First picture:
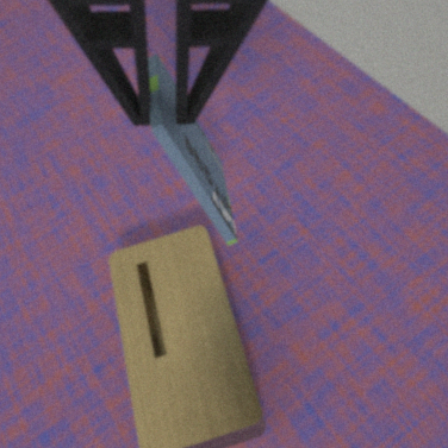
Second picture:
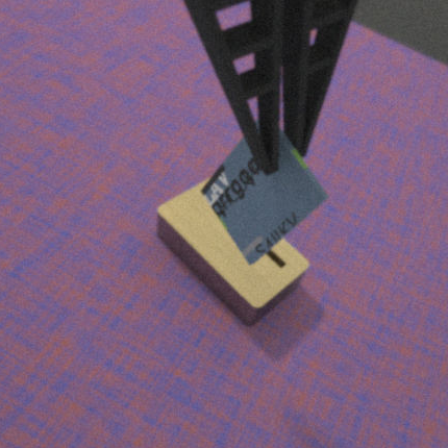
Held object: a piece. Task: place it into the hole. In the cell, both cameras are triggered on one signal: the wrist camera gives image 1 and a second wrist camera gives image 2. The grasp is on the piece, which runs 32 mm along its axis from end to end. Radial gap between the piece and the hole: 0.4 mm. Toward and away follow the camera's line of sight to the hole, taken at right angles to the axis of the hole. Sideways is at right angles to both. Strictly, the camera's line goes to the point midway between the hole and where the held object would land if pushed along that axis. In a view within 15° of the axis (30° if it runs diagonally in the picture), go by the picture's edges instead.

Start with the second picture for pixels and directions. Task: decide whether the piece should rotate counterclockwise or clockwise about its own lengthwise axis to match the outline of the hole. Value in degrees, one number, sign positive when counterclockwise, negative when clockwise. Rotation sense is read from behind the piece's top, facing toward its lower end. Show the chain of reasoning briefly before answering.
Across its lower end, its midline runs from [202, 190] to [251, 264]
Matched to the hole, that would run from [200, 191] to [254, 263]
So it's rolled about 5° clockwise
Answer: 5
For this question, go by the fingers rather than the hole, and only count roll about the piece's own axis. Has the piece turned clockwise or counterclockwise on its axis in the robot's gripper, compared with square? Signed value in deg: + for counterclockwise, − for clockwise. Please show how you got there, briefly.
Across its lower end, its midline runs from [202, 190] to [251, 264]
Square in the fingers, that would run from [204, 190] to [251, 265]
So it's rolled about 2° counterclockwise
Answer: 2
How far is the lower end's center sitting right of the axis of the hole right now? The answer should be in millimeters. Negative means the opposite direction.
-10.3
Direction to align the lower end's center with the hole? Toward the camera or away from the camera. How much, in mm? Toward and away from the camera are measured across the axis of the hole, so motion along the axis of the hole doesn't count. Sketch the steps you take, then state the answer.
The second picture: lower end at [227, 227], hole at [258, 242]
The first picture: lower end at [224, 201], hole at [150, 307]
Let g be the gap along the axis, d the offset away from the second picture's camera, and s the offset to the right in the second picture
s ≈ -10.3 mm
In the second picture it looks 1.2 mm out along the axis: 0.6 g + 0.8 d + 0.04 s = 1.2
In the first picture it looks 24.2 mm across the axis (right is positive): -0.97 d - 0.25 s = 24.2
Solving: g = 32.4 mm, d = -22.3 mm
Answer: away, 22.3 mm
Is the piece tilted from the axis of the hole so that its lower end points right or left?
left
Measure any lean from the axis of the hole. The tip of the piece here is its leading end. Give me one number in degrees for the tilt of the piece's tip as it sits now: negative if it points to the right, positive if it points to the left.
+20°
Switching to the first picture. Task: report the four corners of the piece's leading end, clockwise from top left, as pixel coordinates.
[213, 166], [221, 162], [238, 242], [228, 246]
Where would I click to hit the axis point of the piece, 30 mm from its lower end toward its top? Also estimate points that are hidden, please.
[159, 96]
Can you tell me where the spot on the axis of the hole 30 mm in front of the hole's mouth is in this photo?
[118, 253]
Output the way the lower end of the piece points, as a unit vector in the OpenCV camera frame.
[0.42, 0.71, 0.56]
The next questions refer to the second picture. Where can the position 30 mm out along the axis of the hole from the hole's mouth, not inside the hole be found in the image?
[278, 184]
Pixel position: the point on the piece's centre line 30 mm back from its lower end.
[290, 159]
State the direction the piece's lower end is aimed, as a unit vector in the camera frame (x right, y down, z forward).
[-0.55, 0.50, 0.67]
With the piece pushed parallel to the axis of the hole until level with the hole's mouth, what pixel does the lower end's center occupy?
[212, 287]
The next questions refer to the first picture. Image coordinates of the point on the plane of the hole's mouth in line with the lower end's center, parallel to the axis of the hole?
[239, 266]
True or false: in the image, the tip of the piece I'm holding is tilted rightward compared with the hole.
True
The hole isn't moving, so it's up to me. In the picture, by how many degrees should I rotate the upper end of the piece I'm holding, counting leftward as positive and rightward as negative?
-11°
